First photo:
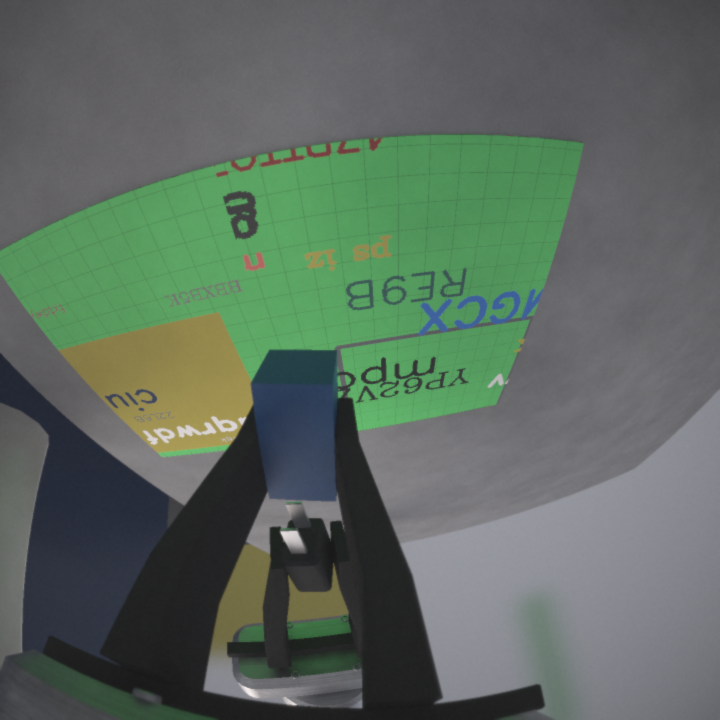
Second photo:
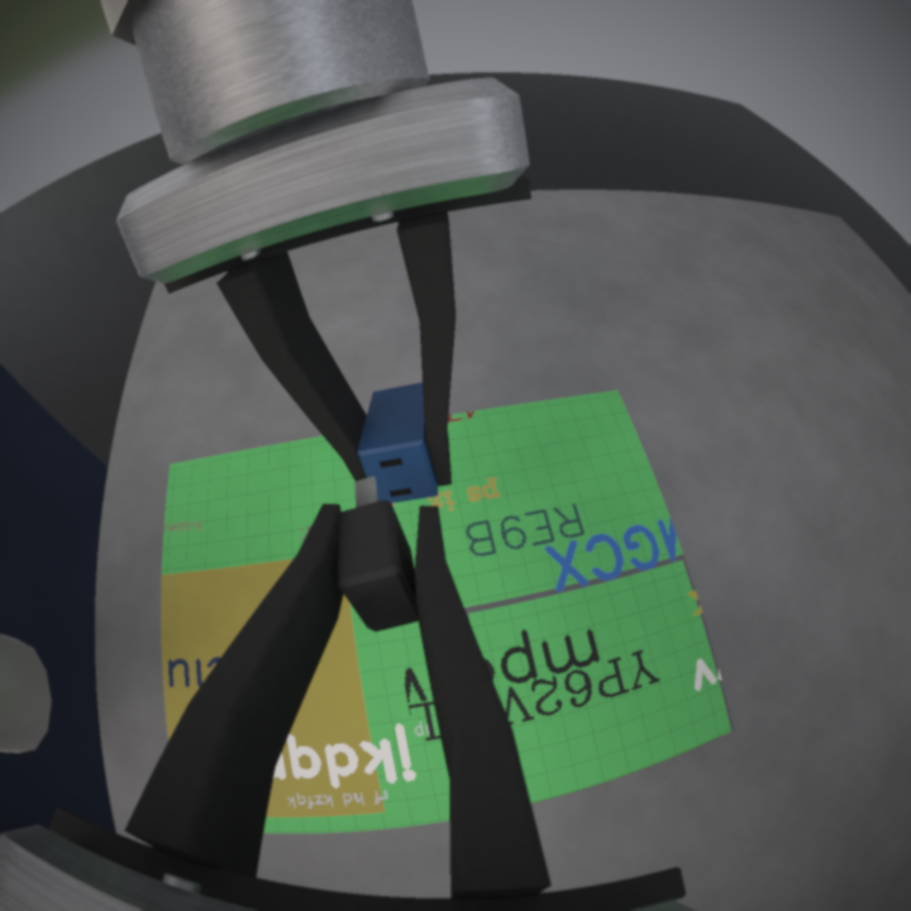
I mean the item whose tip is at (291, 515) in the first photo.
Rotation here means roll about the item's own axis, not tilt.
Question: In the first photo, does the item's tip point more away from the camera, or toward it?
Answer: Toward
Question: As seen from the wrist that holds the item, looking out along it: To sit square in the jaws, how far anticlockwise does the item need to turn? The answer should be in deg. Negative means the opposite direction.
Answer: -13
